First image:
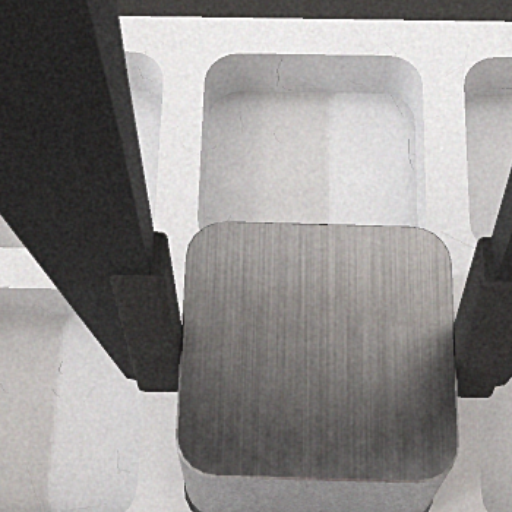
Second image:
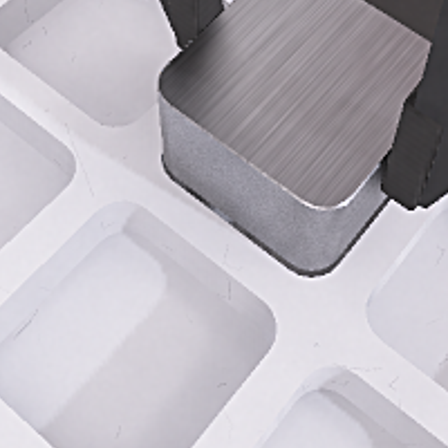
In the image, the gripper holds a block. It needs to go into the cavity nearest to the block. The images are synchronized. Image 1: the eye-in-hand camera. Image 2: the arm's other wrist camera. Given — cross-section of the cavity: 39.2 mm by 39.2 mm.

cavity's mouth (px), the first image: [309, 406]
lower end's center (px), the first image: [310, 401]
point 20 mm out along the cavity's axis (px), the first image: [313, 368]
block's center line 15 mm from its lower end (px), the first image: [314, 369]
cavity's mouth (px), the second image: [295, 151]
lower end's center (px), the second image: [295, 146]
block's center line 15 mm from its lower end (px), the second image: [301, 104]
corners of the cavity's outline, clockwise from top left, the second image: [147, 161], [276, 34], [436, 142], [317, 291]
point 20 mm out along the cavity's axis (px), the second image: [307, 93]
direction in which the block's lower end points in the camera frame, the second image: [-0.04, 0.56, 0.83]
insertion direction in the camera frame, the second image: [-0.09, 0.57, 0.82]
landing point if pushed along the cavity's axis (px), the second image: [294, 152]
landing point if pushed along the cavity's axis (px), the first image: [309, 405]

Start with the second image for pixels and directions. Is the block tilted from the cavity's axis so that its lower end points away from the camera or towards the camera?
away

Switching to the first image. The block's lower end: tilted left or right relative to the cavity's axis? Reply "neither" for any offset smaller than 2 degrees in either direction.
neither
